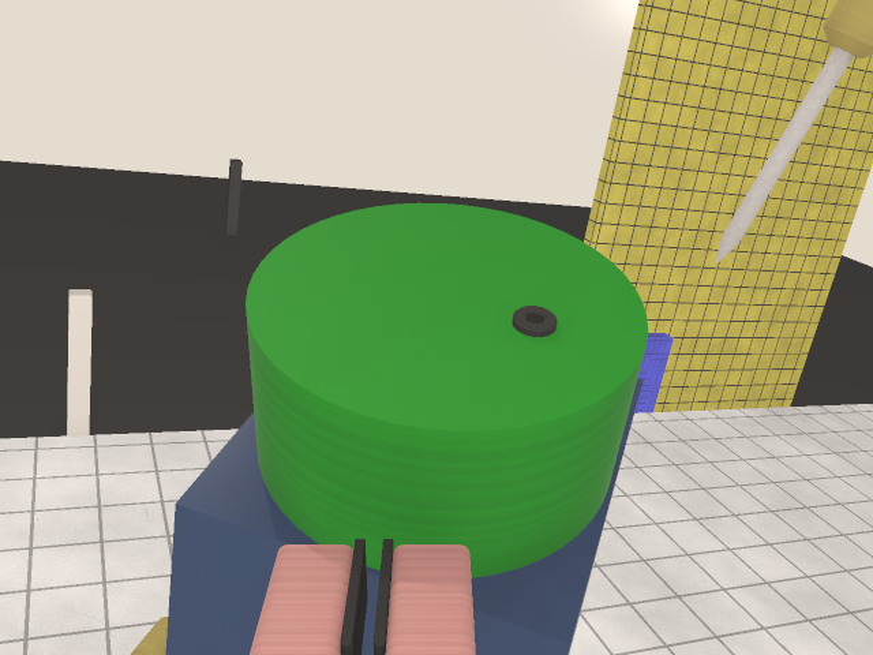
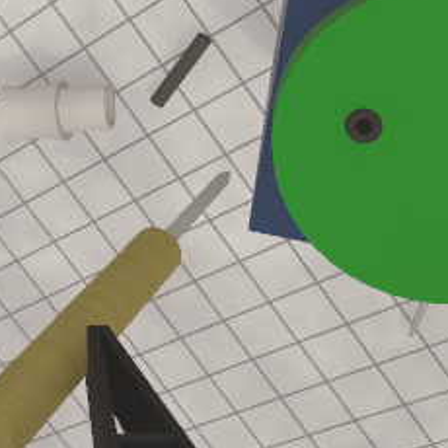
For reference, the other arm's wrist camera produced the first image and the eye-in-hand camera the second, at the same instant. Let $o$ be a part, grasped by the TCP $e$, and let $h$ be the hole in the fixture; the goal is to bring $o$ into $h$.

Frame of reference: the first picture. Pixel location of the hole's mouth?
(535, 317)
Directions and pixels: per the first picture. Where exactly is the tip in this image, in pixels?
(716, 262)
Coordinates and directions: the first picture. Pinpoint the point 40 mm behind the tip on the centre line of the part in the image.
(850, 41)
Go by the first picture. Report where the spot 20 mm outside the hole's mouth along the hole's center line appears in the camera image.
(551, 217)
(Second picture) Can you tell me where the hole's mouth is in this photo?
(364, 126)
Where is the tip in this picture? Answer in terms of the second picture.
(229, 171)
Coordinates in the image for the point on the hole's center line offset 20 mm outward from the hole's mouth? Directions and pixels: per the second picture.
(373, 141)
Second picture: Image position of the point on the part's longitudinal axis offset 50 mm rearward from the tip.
(136, 273)
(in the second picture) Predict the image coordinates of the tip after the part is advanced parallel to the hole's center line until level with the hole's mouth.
(232, 161)
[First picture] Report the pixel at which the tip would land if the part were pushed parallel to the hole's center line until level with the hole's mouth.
(700, 316)
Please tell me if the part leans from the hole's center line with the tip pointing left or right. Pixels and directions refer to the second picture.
right
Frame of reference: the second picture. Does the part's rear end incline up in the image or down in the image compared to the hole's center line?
down
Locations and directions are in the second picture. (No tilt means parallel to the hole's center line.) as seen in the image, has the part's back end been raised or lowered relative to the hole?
it's been lowered.
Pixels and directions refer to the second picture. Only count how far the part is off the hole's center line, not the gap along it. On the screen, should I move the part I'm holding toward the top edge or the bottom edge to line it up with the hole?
top
